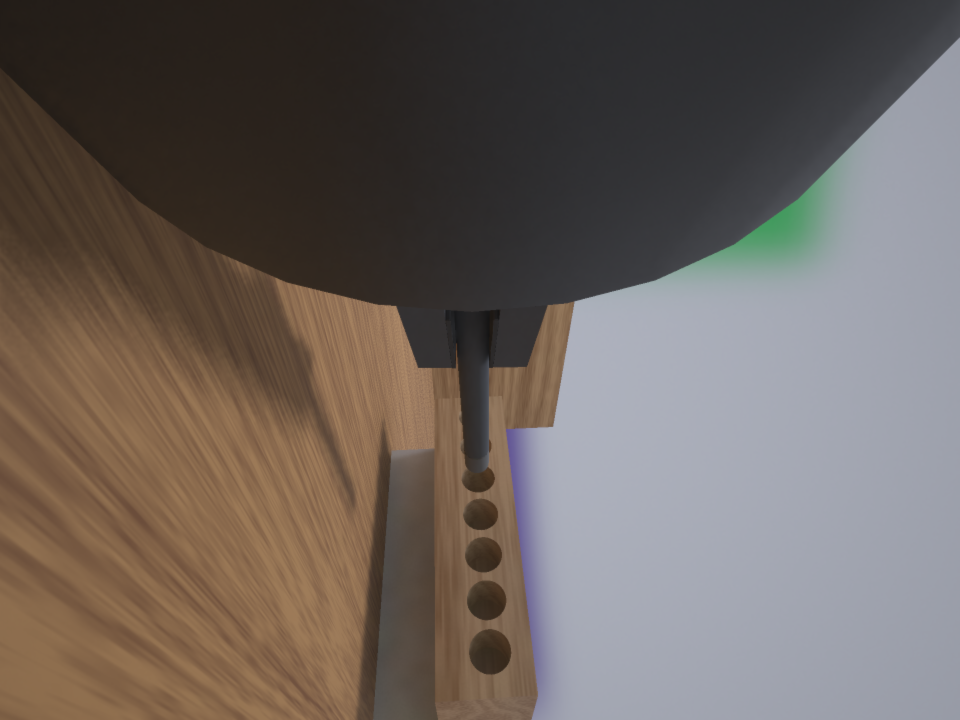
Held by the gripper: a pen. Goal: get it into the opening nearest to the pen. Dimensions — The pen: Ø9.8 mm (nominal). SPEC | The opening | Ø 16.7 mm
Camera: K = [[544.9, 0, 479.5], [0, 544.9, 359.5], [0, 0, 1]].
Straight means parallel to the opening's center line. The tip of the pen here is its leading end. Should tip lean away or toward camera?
toward

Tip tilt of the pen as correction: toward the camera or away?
As correction, the tip should be tilted 9° toward the camera.

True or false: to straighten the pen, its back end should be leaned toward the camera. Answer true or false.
false

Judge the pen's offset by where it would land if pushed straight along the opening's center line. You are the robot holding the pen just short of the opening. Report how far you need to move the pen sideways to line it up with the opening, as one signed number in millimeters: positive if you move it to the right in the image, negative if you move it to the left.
+1.8 mm

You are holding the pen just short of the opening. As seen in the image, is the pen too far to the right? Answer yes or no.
No

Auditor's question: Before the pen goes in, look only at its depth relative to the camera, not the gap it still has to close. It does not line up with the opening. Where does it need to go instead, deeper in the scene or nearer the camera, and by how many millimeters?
Deeper in the scene, 3.0 mm

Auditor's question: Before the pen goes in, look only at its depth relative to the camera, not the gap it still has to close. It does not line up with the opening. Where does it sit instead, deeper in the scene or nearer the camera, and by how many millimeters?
Nearer the camera, 3.0 mm

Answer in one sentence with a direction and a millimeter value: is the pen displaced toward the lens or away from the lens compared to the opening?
It is displaced 3.0 mm toward the lens.
